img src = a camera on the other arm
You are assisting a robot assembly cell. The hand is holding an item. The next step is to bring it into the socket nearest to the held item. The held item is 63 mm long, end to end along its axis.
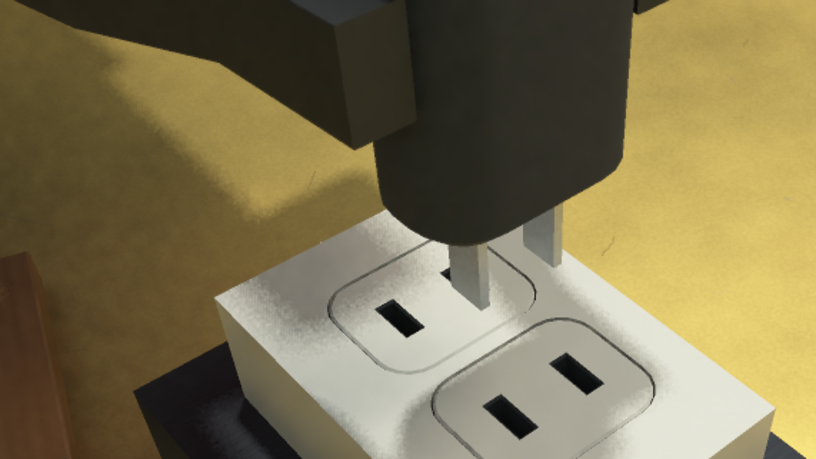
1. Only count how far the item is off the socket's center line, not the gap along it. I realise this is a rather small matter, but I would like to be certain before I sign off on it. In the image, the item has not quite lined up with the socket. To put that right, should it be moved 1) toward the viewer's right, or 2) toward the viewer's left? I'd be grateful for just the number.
1

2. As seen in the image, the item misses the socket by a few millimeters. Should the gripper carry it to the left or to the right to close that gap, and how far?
To the right, 4.9 mm

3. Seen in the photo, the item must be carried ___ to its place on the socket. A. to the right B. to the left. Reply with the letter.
A

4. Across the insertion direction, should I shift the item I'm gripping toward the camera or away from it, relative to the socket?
I should shift it toward the camera.

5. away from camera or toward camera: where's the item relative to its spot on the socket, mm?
away from camera, 5.8 mm

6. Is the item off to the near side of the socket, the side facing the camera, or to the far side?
far
